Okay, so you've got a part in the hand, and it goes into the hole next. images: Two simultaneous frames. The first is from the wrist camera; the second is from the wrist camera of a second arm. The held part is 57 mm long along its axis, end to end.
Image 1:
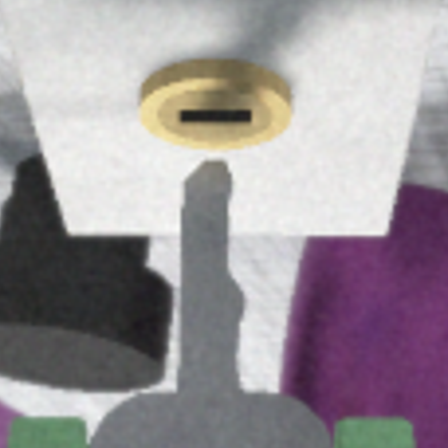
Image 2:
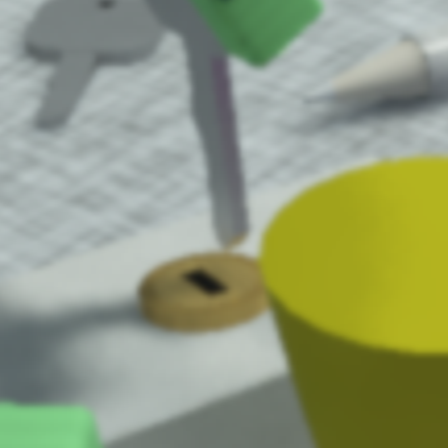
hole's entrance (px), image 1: (215, 116)
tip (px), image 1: (215, 164)
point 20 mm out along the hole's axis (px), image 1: (212, 269)
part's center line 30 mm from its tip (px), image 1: (212, 400)
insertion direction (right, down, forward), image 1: [0.02, -0.97, 0.24]
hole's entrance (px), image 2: (205, 282)
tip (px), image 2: (230, 244)
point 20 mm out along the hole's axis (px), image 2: (186, 147)
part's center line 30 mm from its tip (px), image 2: (202, 35)
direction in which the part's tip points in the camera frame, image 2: [0.05, 0.84, 0.54]
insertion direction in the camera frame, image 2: [0.05, 0.84, 0.54]
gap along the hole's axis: 4 mm
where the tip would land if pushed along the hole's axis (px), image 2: (234, 272)
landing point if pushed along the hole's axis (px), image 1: (216, 133)
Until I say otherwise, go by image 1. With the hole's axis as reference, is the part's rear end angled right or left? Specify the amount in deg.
0°
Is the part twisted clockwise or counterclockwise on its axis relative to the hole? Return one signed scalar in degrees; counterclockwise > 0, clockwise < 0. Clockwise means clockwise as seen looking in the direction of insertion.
0
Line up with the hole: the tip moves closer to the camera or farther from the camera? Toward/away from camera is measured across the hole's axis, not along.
closer
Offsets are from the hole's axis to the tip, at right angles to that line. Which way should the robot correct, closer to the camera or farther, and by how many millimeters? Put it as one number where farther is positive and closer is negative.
-5 mm
